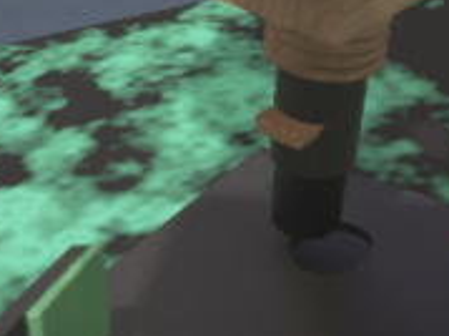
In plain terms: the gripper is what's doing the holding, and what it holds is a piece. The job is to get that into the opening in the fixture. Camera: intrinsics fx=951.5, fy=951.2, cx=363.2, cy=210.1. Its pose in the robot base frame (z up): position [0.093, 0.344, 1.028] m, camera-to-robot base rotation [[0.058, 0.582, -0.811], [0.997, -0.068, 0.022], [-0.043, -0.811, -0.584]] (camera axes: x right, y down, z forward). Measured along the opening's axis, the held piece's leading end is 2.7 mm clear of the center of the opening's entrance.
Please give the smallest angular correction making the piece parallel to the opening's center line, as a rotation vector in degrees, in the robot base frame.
[10, -1, 0]
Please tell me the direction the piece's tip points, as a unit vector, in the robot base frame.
[-0.01, -0.17, -0.99]
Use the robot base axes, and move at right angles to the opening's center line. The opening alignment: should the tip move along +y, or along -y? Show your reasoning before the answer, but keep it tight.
Move right ≈ 4.7 mm, along [-0.03, 1.00, 0.00]
Move to the far side ≈ -6.4 mm, along [-1.00, -0.03, 0.00]
y: 4.7 × 1.0 + -6.4 × -0.03 = 4.9 mm
Answer: +y
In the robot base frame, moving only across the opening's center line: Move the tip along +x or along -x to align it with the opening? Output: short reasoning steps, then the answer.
Move right ≈ 4.7 mm, along [-0.03, 1.00, 0.00]
Move to the far side ≈ -6.4 mm, along [-1.00, -0.03, 0.00]
x: 4.7 × -0.03 + -6.4 × -1.0 = 6.3 mm
Answer: +x
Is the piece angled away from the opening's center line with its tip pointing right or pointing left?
Left
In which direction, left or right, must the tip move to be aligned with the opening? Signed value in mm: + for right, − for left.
4.7
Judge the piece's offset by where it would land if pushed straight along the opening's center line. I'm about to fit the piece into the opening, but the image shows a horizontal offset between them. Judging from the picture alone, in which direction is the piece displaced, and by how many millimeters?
Left, 4.7 mm.
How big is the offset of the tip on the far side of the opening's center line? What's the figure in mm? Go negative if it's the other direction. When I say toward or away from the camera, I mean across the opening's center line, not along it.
6.4
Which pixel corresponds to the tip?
[305, 219]
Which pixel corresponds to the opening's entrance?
[331, 247]
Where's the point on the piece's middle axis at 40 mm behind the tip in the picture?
[326, 38]
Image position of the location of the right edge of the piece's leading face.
[338, 220]
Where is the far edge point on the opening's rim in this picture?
[328, 223]
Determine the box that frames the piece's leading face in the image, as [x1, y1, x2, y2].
[271, 199, 338, 239]
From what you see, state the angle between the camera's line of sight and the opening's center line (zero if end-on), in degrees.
52°
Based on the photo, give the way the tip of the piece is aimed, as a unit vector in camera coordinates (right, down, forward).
[-0.13, 0.80, 0.58]
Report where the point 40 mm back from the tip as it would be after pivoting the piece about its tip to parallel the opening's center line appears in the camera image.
[287, 37]
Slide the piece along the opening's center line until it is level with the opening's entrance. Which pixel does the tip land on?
[306, 229]
